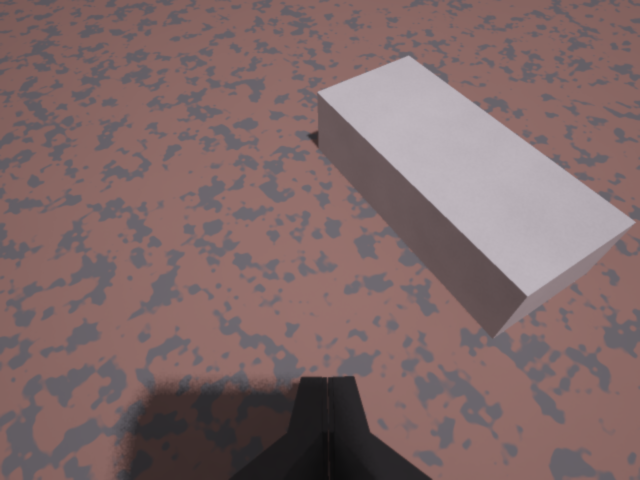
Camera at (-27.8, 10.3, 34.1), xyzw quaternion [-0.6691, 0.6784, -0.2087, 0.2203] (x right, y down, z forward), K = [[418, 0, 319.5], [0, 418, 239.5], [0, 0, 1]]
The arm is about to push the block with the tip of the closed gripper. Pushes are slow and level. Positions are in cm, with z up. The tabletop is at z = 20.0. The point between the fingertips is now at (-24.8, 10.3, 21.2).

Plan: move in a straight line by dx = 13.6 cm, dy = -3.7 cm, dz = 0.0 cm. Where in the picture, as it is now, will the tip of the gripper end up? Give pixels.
(399, 111)

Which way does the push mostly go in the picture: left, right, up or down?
up

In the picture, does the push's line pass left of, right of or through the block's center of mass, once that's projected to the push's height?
Left of it

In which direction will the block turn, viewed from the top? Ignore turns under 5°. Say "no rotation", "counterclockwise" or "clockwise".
clockwise
